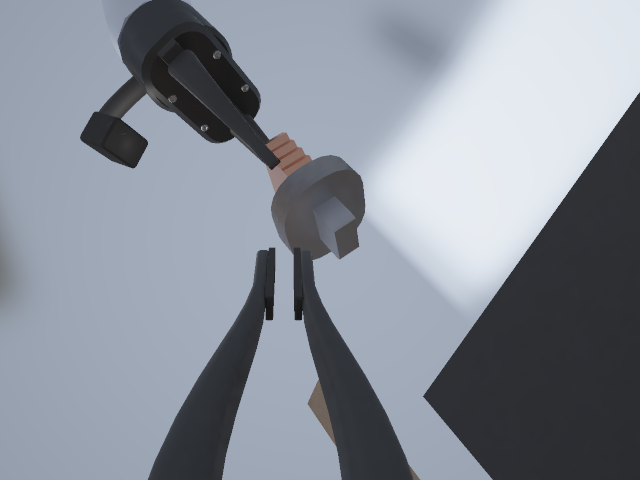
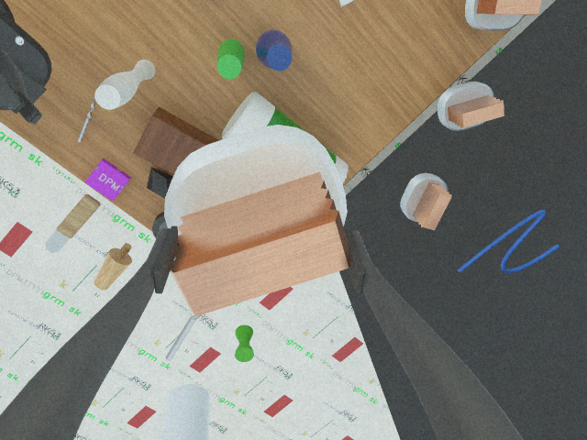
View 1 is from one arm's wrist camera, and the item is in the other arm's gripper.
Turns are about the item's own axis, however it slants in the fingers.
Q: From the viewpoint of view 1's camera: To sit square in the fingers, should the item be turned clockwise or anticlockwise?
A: Anticlockwise
